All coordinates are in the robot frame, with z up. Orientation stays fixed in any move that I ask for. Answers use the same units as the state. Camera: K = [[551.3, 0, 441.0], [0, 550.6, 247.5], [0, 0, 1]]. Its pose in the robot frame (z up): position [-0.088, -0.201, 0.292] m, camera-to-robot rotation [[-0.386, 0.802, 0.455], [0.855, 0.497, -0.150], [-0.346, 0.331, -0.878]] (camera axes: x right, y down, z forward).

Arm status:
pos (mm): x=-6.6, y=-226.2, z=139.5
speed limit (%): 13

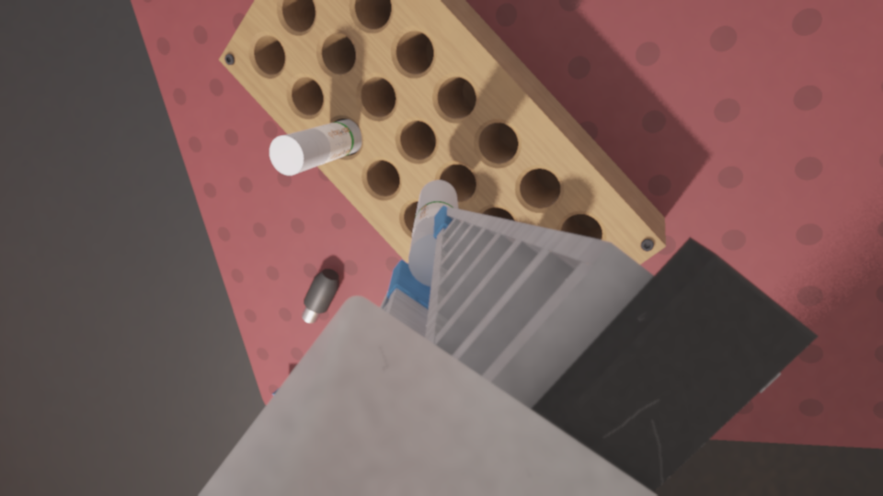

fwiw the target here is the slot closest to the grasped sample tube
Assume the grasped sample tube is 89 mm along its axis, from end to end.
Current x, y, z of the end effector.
x=-6.6, y=-226.2, z=139.5
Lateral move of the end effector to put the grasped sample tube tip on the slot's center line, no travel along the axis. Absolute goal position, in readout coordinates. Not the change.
x=-9.0, y=-225.4, z=139.5
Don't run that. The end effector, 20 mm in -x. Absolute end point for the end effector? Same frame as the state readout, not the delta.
x=-26.6, y=-226.2, z=139.5
